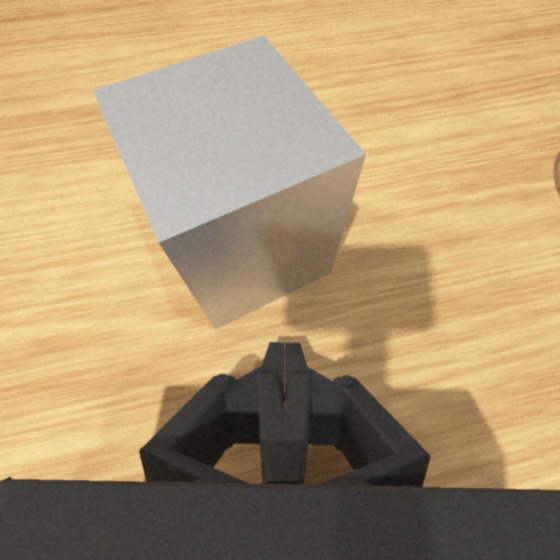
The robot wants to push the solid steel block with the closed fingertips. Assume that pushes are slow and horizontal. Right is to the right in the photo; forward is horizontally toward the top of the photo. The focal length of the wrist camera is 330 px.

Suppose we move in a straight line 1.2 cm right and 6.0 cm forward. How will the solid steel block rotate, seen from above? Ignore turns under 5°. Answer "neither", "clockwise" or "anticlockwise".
anticlockwise
